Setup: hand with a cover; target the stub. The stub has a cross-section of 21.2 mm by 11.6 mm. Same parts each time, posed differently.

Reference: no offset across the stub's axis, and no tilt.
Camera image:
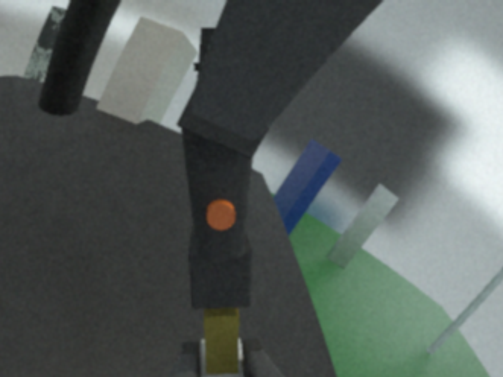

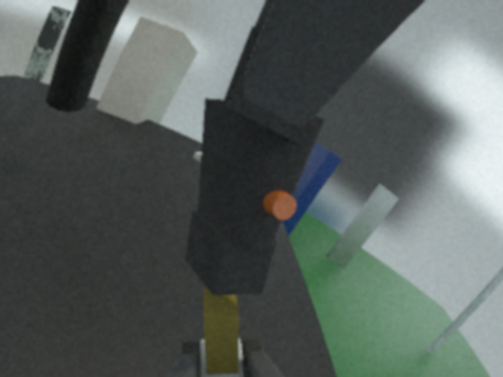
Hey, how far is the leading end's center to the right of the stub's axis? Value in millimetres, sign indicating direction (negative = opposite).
0.7
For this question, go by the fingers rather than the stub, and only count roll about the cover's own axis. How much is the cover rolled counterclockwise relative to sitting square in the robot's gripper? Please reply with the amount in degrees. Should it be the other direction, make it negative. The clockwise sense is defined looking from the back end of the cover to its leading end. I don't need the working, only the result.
21
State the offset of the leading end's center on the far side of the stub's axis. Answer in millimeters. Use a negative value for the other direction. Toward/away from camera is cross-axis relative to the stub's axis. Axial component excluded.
1.9
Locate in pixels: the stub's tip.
(220, 300)
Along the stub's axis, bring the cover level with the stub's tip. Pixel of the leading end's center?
(222, 298)

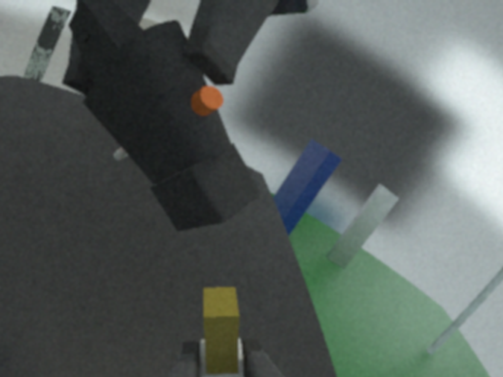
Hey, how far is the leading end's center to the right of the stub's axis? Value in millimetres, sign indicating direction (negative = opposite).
-0.3
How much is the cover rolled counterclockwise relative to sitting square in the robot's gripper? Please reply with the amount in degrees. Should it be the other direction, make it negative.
-18
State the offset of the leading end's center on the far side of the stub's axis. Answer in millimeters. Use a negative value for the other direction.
4.7
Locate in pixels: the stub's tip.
(220, 300)
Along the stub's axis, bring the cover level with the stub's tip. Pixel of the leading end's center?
(219, 294)

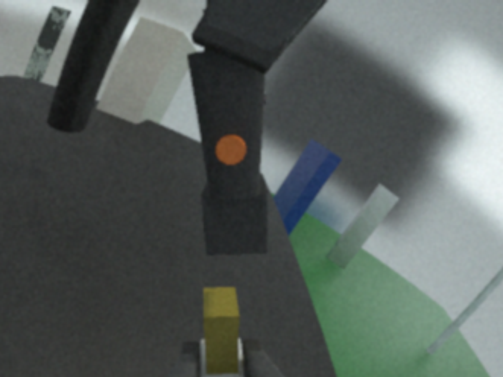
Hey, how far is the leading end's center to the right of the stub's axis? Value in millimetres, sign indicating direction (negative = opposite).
5.9
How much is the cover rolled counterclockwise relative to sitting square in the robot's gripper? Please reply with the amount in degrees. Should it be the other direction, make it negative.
-5
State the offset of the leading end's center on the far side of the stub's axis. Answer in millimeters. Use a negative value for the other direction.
2.8
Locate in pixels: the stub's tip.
(220, 300)
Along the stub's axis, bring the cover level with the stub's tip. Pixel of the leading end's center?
(237, 297)

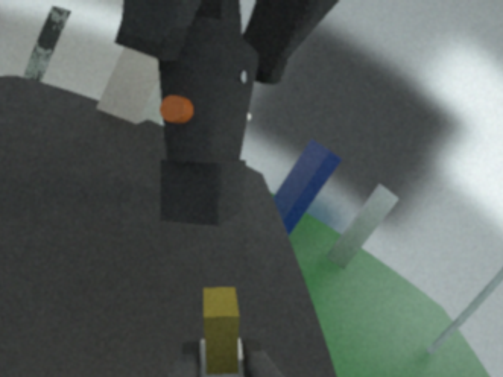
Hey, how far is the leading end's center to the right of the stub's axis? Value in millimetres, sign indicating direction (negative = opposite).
-4.5
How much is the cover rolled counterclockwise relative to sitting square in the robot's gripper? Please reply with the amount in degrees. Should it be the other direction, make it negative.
15
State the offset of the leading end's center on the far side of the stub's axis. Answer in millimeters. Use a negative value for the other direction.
4.1
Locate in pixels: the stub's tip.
(220, 300)
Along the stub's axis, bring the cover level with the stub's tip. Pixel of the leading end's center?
(207, 295)

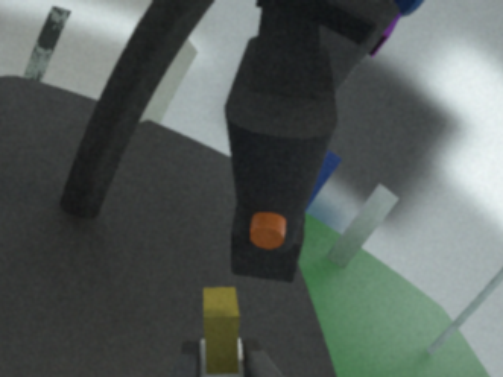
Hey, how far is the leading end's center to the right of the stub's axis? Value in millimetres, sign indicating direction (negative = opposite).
15.1
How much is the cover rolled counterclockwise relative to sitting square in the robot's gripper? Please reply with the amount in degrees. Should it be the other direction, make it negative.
-12
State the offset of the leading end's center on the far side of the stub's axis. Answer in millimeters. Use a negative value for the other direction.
-3.8
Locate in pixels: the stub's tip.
(220, 300)
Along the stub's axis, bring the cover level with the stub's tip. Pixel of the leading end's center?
(264, 307)

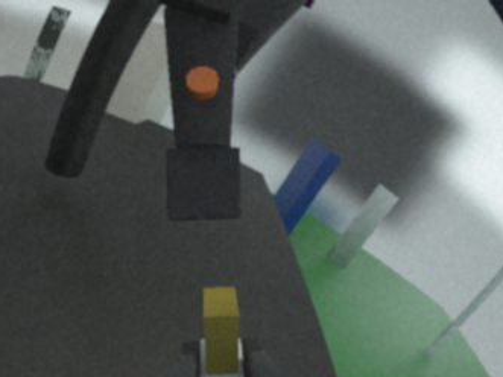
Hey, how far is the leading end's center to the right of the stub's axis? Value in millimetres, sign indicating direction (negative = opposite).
-4.2
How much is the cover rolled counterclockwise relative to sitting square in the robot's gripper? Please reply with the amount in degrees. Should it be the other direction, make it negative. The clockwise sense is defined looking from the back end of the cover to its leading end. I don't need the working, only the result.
1
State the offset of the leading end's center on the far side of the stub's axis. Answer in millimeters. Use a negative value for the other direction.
-10.1
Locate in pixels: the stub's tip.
(220, 300)
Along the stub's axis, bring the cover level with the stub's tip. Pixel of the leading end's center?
(208, 316)

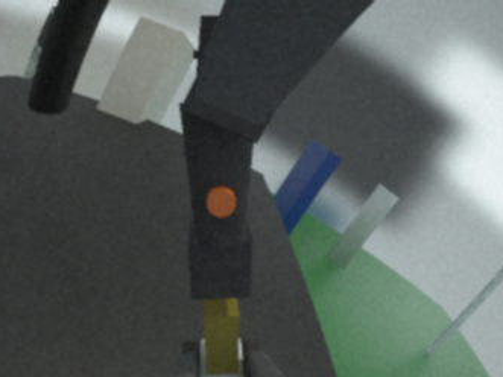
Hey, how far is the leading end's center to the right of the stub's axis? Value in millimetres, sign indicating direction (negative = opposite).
0.2
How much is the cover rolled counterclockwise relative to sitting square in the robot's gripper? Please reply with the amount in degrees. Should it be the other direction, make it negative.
-2
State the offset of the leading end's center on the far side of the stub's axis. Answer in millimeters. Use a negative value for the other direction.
-0.6
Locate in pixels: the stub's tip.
(220, 300)
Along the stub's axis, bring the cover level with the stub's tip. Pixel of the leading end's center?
(220, 301)
